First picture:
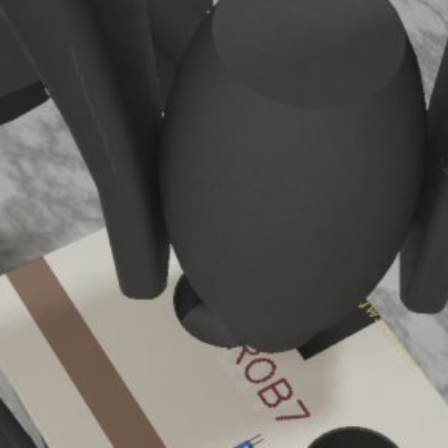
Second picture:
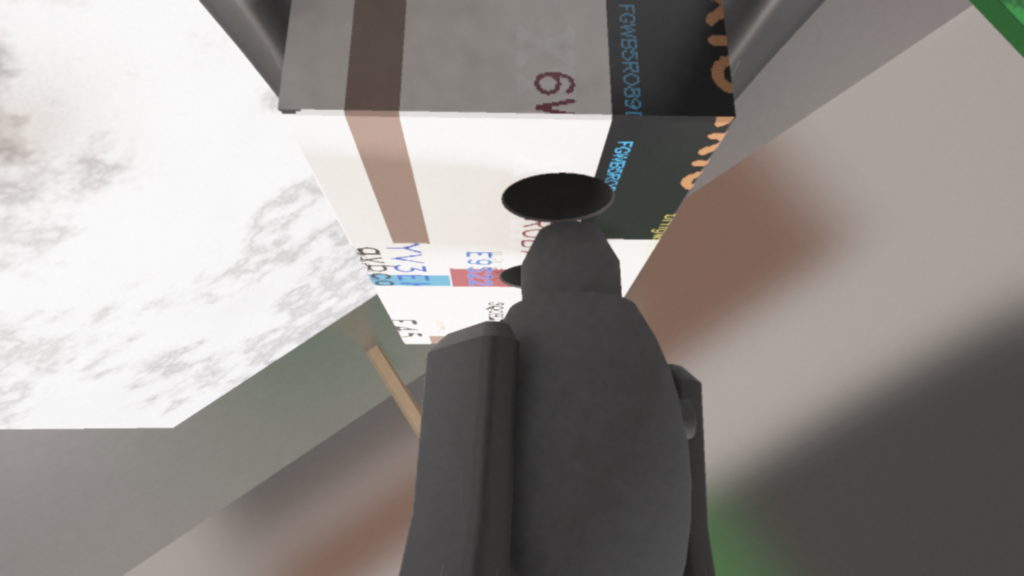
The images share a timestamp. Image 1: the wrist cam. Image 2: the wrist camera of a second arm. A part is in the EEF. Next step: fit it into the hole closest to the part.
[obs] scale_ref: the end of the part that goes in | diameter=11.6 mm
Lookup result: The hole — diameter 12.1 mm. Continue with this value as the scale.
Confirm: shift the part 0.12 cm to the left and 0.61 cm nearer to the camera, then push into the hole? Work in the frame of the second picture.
Yes. It's already straight, so go ahead.
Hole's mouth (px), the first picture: (227, 299)
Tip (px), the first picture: (269, 324)
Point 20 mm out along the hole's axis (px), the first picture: (232, 193)
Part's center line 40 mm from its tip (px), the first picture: (305, 66)
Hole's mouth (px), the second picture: (557, 199)
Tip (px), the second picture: (569, 233)
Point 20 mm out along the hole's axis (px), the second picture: (561, 378)
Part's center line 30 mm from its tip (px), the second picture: (578, 499)
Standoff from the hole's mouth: 0.16 cm
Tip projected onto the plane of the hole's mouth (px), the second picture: (568, 221)
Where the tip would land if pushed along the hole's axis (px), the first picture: (269, 330)
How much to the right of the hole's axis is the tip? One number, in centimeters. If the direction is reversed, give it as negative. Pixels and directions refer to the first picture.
0.50
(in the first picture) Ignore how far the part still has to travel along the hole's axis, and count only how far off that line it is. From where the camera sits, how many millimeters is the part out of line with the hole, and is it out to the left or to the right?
5.0 mm, to the right
